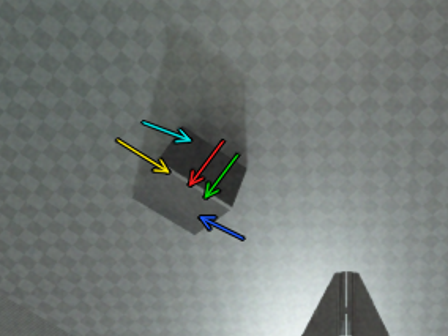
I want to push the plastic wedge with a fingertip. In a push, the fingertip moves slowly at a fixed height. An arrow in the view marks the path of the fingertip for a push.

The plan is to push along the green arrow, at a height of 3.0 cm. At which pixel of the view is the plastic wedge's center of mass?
(190, 184)

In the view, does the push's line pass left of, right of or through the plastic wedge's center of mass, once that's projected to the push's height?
Right of it

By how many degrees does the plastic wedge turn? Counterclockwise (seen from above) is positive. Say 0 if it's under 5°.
-14
